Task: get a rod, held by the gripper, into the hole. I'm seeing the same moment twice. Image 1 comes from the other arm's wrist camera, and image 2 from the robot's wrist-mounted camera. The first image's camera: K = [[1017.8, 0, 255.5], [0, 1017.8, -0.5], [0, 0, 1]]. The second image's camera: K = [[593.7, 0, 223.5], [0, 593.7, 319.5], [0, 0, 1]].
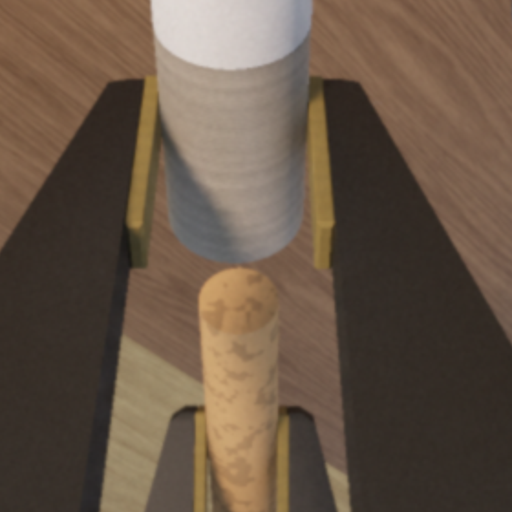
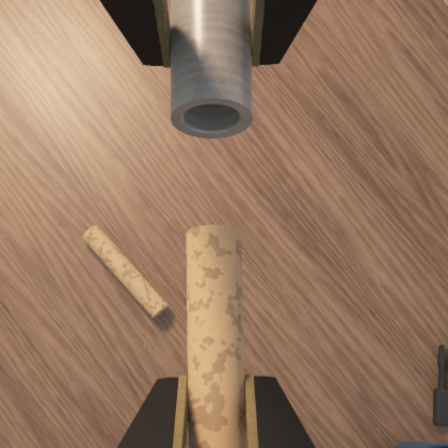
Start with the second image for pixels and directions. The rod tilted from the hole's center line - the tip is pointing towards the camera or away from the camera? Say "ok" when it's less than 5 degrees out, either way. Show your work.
If it were straight, the rod would be seen about 73° from end-on
It's seen about 72° from end-on
Its back end leans 73 - 72 = 1° towards the camera, so its tip points away from the camera
Answer: ok
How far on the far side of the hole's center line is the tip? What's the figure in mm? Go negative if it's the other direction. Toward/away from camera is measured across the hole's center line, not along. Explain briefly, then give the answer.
The second image: tip at [213, 233], hole at [211, 119]
The first image: tip at [238, 300], hole at [235, 208]
Let g be the gap along the axis, d the offset away from the second image's camera, and s the offset to the right in the second image
s ≈ 0.1 mm
In the second image it looks 26.5 mm out along the axis: 0.89 g + 0.46 d = 26.5
In the first image it looks 15.2 mm out along the axis: 0.66 g - 0.75 d + 0.01 s = 15.2
Solving: g = 27.7 mm, d = 4.1 mm
Answer: 4.1
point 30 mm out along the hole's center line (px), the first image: [238, 330]
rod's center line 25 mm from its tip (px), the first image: [241, 386]
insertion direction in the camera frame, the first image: [0.00, -0.80, -0.60]
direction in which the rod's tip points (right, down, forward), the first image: [-0.01, -0.81, -0.59]
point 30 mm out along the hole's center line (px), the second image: [213, 237]
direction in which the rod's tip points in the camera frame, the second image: [-0.02, -0.99, 0.17]
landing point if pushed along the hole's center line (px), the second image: [212, 128]
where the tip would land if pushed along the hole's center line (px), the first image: [236, 187]
